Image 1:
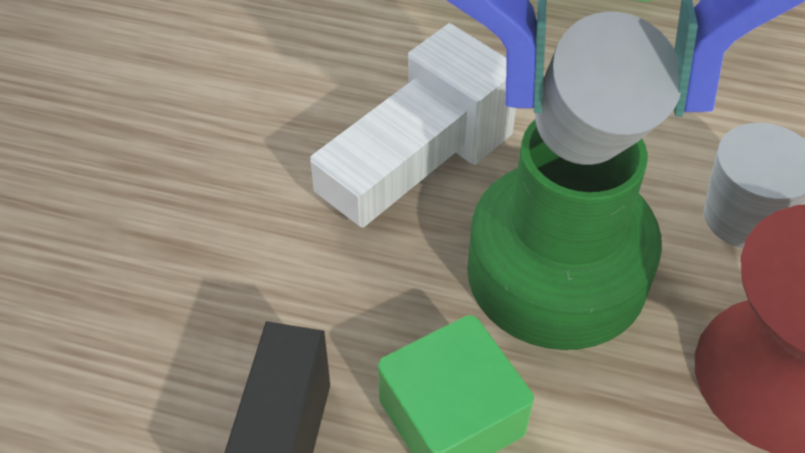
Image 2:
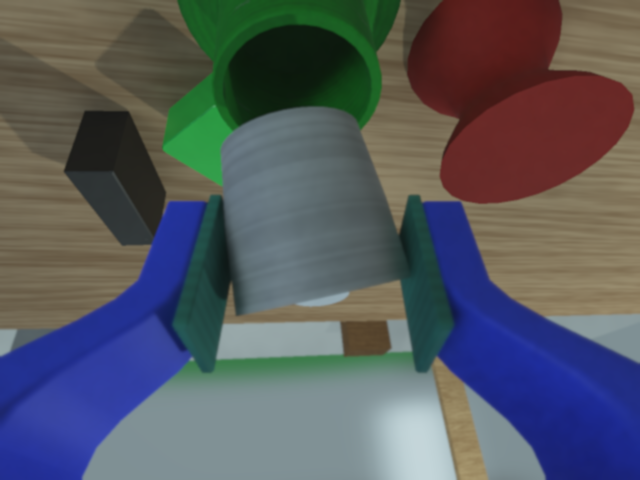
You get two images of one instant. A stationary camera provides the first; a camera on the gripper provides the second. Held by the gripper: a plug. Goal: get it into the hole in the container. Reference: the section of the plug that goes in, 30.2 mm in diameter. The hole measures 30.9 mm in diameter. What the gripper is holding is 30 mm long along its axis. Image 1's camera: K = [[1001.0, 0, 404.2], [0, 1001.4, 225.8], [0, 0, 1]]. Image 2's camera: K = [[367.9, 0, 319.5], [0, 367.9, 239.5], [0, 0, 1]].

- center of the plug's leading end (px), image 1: (583, 117)
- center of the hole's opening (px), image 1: (584, 149)
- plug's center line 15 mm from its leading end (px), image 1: (600, 95)
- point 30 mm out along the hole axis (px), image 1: (601, 70)
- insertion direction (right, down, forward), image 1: [-0.01, 0.61, 0.79]
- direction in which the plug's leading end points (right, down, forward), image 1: [-0.11, 0.26, 0.96]
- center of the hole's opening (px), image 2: (298, 98)
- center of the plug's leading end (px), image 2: (290, 144)
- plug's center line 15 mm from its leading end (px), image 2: (307, 218)
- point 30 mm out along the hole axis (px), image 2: (307, 216)
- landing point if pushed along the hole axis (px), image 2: (288, 99)
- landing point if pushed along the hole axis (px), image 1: (576, 149)

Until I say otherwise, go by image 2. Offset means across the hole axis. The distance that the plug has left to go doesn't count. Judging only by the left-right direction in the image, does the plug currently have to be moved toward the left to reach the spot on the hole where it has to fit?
No

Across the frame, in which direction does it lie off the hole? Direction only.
left

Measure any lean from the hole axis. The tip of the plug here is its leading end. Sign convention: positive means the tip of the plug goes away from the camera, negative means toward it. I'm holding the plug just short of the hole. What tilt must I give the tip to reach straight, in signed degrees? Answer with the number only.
21

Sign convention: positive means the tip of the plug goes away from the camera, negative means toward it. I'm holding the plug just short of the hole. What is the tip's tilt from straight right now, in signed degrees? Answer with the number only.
-21

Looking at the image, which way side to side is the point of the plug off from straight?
Left
